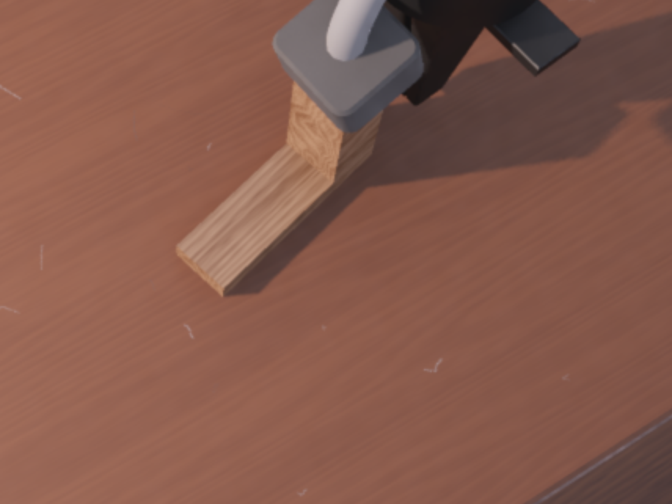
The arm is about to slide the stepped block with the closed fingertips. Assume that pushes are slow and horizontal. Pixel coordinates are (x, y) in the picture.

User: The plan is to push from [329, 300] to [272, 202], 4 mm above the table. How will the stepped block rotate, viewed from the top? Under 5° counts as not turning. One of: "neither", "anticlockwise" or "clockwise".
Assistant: clockwise
